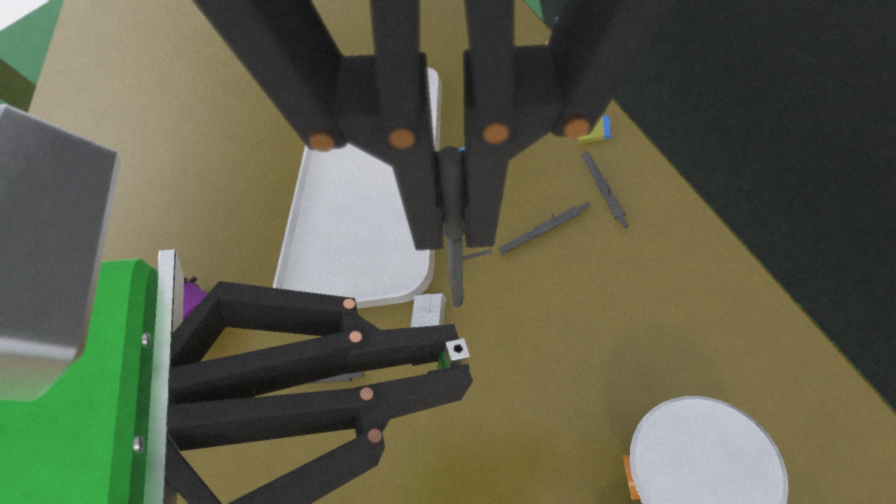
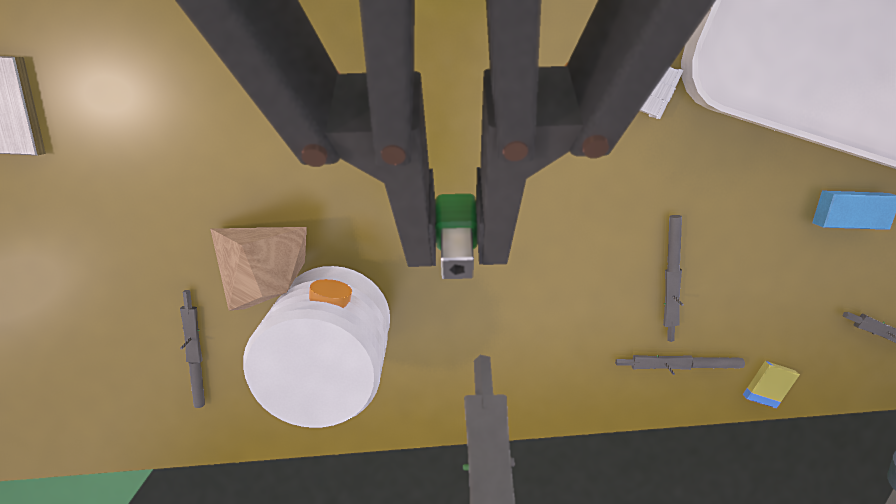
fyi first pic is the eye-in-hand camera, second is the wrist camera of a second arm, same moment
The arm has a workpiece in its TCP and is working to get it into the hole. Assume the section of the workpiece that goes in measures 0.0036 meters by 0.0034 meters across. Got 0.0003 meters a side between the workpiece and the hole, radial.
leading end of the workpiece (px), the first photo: (457, 303)
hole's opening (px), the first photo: (458, 348)
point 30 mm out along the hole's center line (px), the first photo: (469, 310)
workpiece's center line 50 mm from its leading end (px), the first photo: (453, 215)
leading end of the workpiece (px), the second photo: (482, 360)
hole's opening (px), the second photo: (457, 269)
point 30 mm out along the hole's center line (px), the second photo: (460, 377)
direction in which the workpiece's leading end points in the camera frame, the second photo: [0.00, -0.61, 0.80]
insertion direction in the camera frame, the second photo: [-0.01, -0.72, 0.69]
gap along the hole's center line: 27.5 mm
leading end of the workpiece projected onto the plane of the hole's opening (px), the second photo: (476, 262)
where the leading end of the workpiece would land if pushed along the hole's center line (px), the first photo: (448, 339)
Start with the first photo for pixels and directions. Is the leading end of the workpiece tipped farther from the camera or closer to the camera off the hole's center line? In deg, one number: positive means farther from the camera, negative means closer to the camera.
5
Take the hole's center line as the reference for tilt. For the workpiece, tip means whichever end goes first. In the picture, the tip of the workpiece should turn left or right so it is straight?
left
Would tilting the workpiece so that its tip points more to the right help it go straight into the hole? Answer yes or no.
no
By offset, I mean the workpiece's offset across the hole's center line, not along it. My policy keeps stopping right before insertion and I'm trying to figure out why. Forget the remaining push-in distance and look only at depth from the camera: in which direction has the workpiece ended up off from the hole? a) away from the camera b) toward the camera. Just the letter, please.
a
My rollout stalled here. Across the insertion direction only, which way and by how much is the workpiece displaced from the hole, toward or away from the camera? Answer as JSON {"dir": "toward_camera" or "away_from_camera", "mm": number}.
{"dir": "away_from_camera", "mm": 2.9}
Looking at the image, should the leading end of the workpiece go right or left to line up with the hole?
right
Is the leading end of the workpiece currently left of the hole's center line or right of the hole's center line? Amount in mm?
left, 4.5 mm
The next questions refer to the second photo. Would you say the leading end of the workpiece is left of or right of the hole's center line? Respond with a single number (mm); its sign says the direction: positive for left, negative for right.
-4.8
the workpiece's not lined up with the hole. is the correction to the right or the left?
to the left
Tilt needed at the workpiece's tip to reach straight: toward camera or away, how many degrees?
Toward, 9°
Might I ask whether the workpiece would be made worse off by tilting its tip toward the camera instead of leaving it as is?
No
